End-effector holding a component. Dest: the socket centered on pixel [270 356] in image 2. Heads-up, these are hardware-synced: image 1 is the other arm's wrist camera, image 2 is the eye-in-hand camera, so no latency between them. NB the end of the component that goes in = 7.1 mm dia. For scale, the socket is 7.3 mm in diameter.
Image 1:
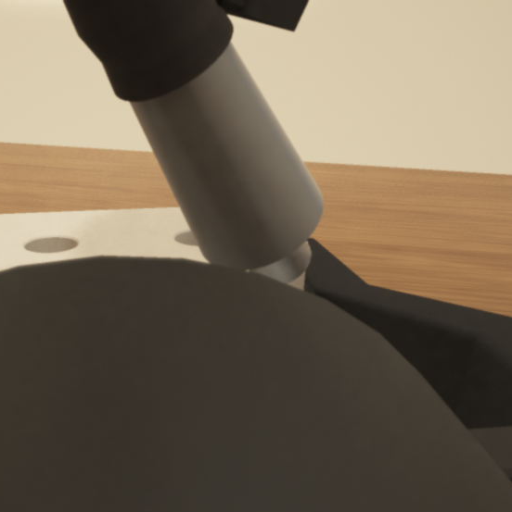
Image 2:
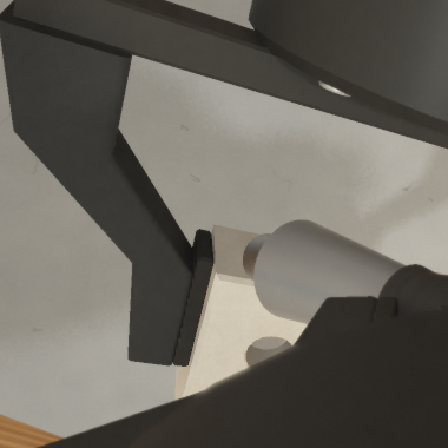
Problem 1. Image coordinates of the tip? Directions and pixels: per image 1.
[280, 262]
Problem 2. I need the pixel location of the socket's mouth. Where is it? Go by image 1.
[200, 237]
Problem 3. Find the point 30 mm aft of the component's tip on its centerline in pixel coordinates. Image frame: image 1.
[158, 34]
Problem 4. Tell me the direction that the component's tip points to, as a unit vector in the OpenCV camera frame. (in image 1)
[0.48, 0.61, 0.63]
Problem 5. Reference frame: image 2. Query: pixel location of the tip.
[263, 257]
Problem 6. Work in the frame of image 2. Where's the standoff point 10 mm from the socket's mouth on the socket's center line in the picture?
[275, 396]
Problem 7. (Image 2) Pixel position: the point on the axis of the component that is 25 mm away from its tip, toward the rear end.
[391, 303]
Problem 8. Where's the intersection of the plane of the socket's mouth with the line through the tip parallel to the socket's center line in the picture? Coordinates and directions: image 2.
[262, 248]
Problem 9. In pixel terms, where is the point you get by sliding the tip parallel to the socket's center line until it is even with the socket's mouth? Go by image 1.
[279, 284]
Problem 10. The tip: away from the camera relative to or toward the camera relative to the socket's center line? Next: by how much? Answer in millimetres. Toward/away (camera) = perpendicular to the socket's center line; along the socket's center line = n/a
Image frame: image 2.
Toward, 19.0 mm
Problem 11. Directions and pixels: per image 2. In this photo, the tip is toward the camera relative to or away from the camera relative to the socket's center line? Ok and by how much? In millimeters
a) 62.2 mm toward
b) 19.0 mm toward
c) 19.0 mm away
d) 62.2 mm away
b
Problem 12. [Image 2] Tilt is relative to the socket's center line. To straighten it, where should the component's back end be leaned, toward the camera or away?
It should be leaned away from the camera.
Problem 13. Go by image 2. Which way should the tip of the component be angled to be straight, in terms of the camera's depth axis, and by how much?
Toward the camera, 9.1°
